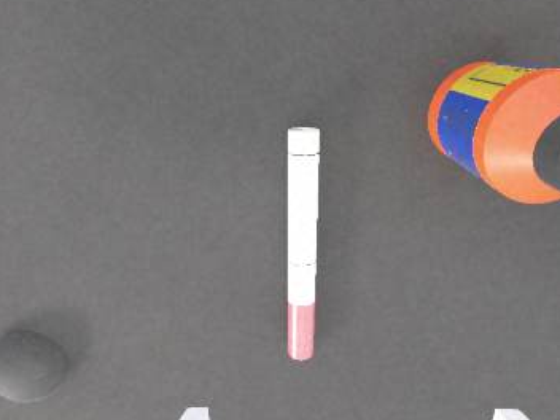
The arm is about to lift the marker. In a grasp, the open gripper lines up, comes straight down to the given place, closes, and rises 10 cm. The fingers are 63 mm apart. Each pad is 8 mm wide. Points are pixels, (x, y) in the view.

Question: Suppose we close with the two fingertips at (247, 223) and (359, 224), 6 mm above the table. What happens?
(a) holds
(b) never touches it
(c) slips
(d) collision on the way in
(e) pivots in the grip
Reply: a
